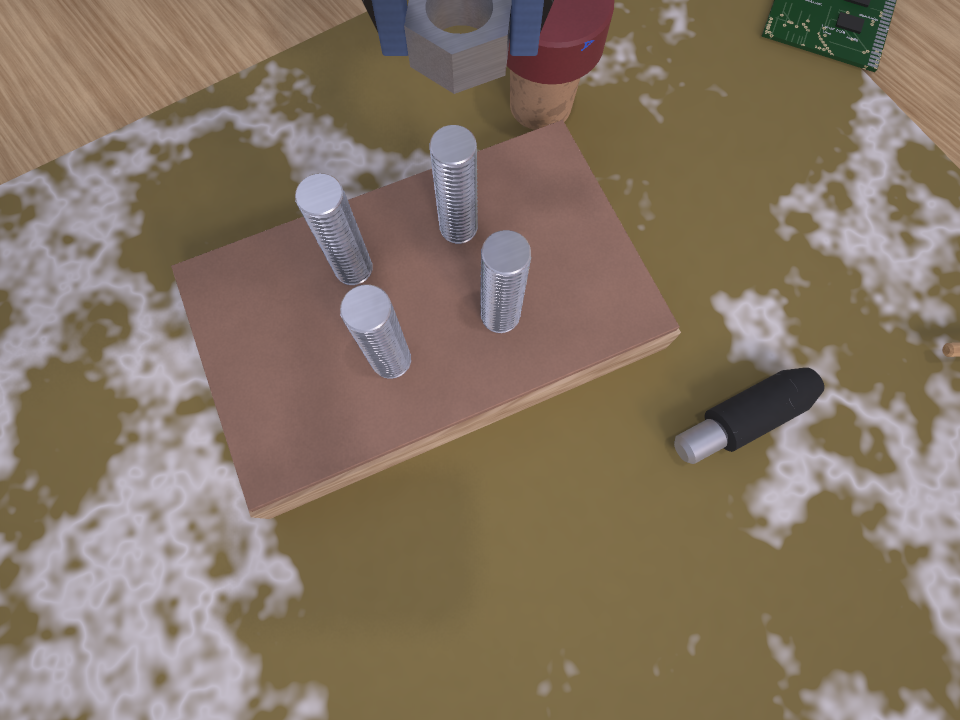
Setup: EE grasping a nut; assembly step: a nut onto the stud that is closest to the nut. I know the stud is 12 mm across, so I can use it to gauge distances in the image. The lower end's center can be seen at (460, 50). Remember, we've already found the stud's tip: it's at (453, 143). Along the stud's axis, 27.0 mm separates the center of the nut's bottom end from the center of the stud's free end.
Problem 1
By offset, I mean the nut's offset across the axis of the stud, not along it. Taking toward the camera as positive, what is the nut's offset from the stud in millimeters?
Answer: -2 mm

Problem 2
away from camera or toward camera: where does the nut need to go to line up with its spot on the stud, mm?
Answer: toward camera, 2 mm

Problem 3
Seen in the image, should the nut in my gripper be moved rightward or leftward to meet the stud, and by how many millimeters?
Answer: Leftward, 3 mm

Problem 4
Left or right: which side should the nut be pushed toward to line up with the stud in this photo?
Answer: left

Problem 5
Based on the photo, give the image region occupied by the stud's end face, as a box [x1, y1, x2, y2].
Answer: [429, 124, 476, 163]

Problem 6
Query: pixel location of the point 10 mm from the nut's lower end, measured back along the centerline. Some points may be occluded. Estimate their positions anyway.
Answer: (459, 7)

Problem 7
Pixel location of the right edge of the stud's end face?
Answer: (476, 142)

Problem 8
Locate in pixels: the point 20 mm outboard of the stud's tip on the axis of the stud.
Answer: (449, 83)

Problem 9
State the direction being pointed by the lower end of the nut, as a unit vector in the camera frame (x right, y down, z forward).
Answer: [0.00, 0.28, 0.96]

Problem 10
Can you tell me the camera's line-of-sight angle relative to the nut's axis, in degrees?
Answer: 45

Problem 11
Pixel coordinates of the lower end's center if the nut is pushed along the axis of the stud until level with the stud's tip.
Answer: (464, 137)
